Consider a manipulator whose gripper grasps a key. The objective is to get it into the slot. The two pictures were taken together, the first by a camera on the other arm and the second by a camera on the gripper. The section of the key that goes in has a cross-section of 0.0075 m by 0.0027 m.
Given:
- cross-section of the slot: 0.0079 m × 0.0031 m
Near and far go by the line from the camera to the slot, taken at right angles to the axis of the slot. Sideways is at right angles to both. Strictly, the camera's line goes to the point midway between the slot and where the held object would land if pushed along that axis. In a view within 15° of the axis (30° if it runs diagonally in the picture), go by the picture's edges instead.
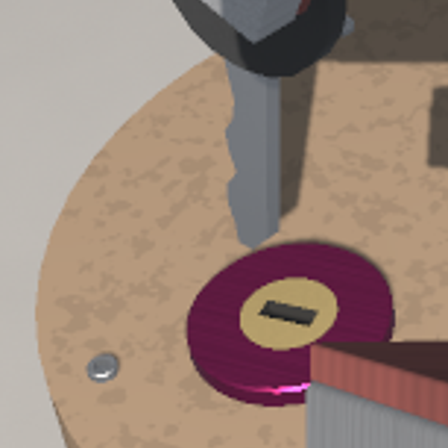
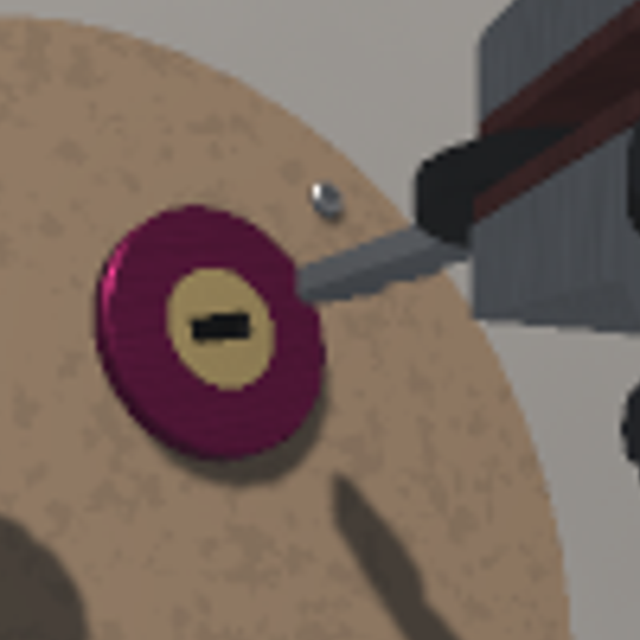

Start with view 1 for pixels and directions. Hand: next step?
Swing the key's tail end 9° to the left and 3° nearer to the camera, pivoting on its leading end. Turn it 13° anticlockwise, as seen from its tail end. Move the key 3 mm to the right and 2 mm nearer to the camera. Then slide it straight in.
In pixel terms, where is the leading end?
x=252, y=241
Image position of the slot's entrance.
x=288, y=313
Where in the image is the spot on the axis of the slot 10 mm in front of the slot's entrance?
x=277, y=260
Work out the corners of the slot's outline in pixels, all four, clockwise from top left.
x=267, y=299, x=319, y=311, x=309, y=326, x=258, y=315
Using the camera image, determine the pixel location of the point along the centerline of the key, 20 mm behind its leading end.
x=251, y=119
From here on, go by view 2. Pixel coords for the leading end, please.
x=312, y=290
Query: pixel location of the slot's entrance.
x=221, y=327
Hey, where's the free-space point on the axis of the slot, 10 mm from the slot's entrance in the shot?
x=273, y=298
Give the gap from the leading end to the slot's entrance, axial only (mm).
12
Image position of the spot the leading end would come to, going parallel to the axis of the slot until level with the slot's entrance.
x=247, y=326
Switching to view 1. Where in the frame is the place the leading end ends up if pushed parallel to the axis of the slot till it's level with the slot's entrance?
x=266, y=306
